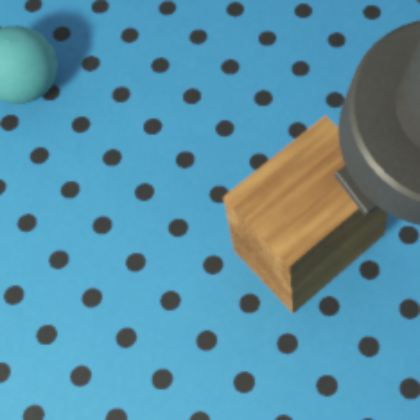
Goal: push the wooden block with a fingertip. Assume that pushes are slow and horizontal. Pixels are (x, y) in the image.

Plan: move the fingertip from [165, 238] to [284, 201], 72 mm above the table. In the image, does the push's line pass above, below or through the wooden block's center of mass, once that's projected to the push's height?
Through it

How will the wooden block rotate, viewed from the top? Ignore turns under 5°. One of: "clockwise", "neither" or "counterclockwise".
neither
